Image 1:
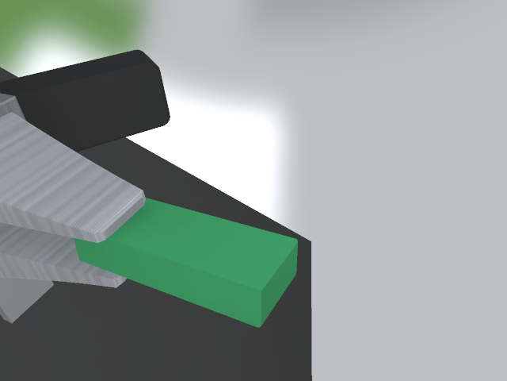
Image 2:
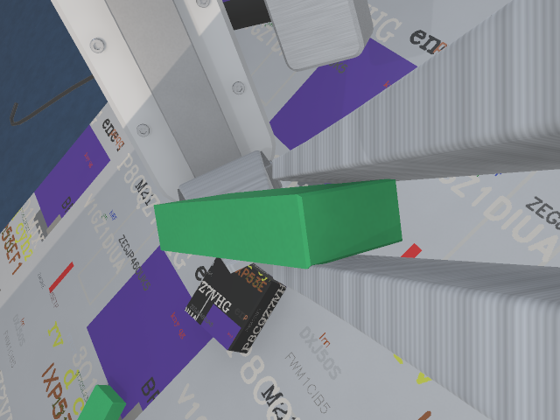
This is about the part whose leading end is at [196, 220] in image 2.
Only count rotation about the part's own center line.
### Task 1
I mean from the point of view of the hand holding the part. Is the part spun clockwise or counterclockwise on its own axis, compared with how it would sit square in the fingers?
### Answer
Counterclockwise
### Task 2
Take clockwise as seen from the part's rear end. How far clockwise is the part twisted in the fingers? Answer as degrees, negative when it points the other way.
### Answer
-9
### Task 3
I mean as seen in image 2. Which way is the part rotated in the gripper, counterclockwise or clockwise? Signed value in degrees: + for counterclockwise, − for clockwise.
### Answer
9
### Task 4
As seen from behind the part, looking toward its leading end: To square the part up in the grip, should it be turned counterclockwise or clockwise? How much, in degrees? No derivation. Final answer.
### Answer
Clockwise, 9 degrees
